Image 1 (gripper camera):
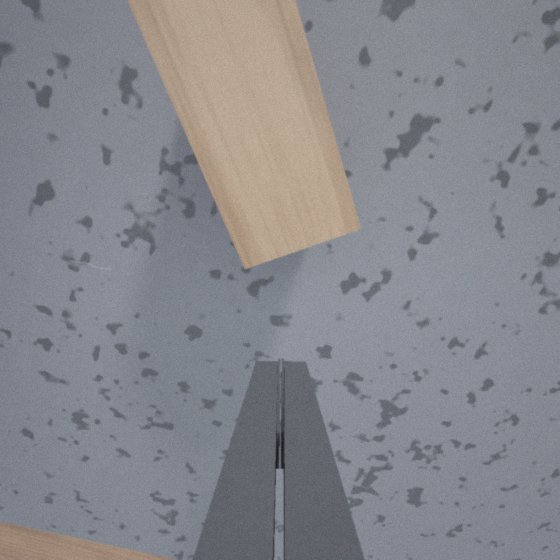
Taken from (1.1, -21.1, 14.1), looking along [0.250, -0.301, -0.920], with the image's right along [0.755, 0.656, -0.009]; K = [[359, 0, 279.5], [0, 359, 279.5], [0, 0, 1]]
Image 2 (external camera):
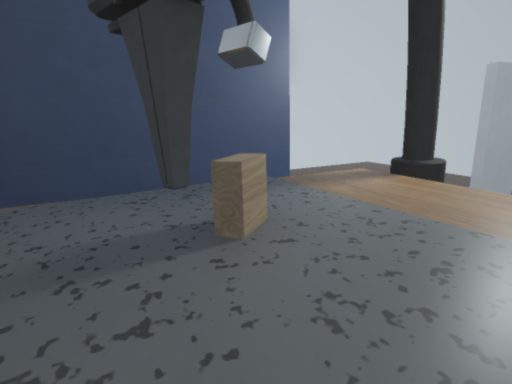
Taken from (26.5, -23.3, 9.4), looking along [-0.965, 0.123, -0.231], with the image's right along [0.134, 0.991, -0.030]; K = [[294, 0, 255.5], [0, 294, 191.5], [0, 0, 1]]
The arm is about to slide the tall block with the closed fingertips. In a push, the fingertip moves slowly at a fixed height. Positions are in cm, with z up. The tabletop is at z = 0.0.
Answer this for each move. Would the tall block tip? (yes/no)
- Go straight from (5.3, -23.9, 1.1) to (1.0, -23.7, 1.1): no
